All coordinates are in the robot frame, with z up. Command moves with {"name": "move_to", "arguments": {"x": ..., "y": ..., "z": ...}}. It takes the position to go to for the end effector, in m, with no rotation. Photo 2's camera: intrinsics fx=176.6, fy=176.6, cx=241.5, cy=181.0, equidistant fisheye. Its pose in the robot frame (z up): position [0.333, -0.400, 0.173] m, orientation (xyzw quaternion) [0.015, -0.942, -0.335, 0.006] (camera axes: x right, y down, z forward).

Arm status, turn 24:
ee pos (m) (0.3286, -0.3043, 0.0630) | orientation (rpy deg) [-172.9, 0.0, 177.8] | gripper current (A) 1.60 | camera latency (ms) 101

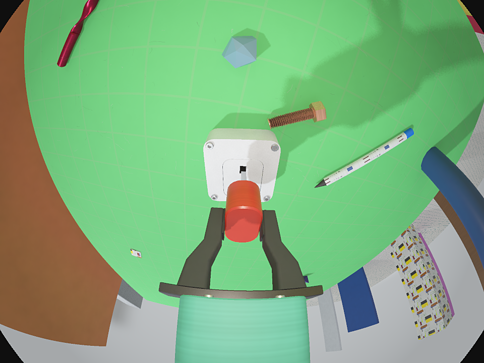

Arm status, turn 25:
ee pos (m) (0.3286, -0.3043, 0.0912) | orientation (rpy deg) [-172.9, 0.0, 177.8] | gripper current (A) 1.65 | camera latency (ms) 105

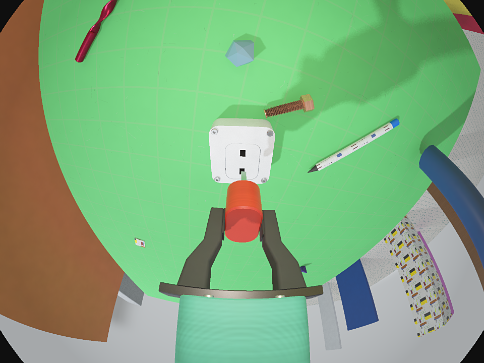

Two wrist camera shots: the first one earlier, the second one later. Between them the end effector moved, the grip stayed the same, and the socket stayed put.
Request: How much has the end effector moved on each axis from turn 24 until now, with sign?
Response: (0.0000, 0.0000, 0.0282)
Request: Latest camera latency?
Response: 105 ms
